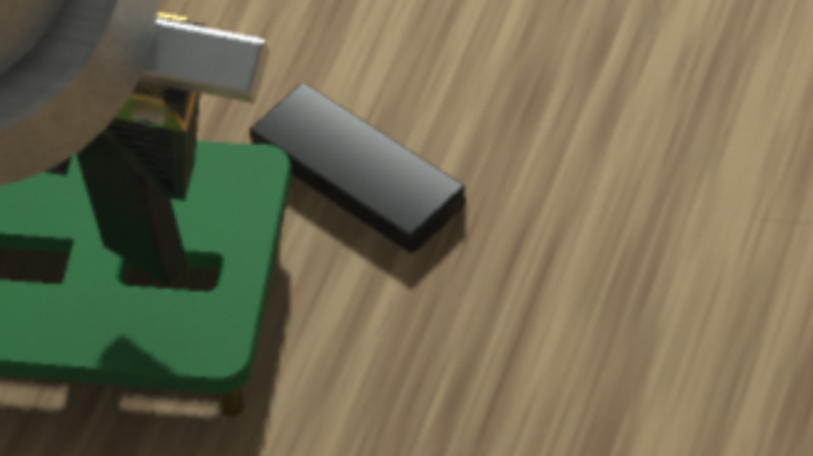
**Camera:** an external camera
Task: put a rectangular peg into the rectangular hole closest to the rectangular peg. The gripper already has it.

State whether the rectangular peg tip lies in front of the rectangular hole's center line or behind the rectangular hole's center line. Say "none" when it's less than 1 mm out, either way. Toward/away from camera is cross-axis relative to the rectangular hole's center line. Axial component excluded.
In front

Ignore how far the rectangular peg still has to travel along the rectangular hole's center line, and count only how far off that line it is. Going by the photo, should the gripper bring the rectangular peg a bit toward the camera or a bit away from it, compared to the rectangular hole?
A bit away from the camera, 5 mm.

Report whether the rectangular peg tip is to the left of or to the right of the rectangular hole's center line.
Left

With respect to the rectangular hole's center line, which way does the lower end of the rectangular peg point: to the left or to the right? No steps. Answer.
Right

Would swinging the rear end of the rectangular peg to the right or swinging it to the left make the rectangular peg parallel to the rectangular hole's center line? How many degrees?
2 deg right

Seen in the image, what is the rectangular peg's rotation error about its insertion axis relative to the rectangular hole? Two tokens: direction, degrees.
clockwise 30

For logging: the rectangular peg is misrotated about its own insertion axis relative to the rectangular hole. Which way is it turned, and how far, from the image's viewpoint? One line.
clockwise 30 degrees

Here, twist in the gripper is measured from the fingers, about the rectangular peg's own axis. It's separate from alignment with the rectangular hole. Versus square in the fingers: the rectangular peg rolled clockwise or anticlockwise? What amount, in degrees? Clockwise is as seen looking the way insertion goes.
22 deg clockwise
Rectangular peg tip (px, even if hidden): (146, 257)
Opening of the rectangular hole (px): (170, 269)
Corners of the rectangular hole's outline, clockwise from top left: (125, 247), (223, 255), (215, 291), (116, 283)
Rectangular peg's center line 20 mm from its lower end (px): (128, 194)
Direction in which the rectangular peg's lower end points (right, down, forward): [0.14, 0.66, 0.74]
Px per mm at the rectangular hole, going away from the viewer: 3.9
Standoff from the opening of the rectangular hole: 12 mm
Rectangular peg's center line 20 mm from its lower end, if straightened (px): (132, 194)
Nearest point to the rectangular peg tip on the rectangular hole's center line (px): (163, 234)
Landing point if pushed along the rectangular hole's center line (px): (153, 292)
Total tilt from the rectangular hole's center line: 3 deg
